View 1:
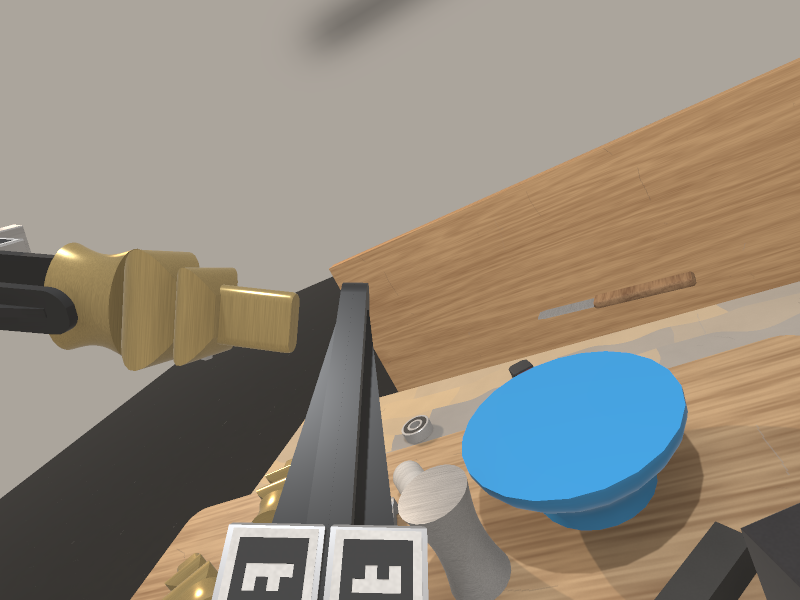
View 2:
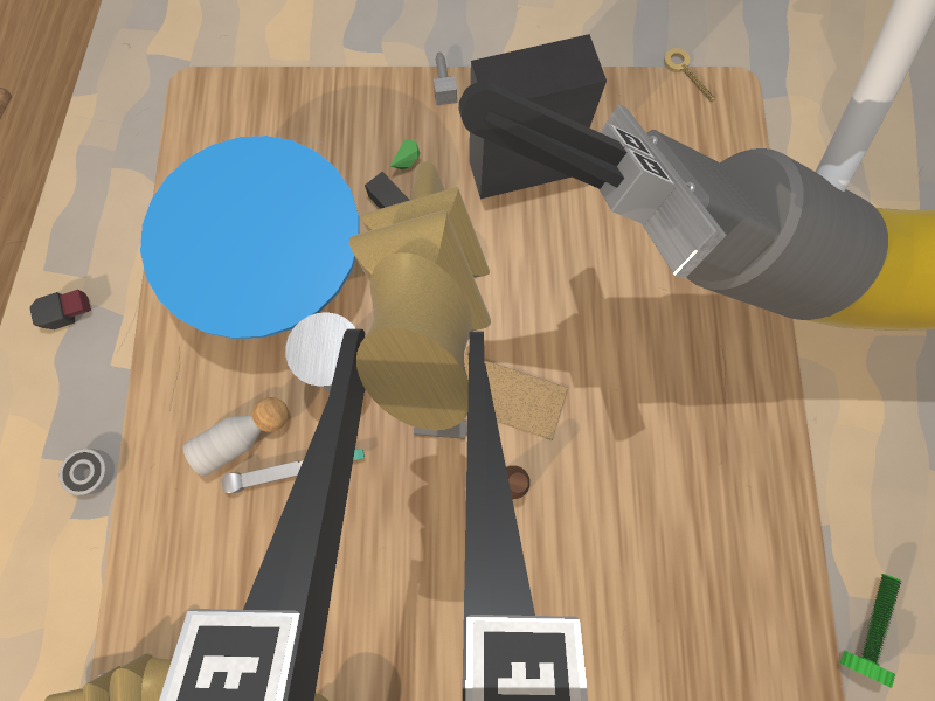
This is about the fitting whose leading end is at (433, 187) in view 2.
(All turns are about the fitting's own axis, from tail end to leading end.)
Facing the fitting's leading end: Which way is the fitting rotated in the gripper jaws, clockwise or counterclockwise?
Clockwise
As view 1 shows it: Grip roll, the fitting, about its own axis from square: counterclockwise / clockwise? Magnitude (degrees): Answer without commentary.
Clockwise, 19°
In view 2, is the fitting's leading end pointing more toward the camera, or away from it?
Away
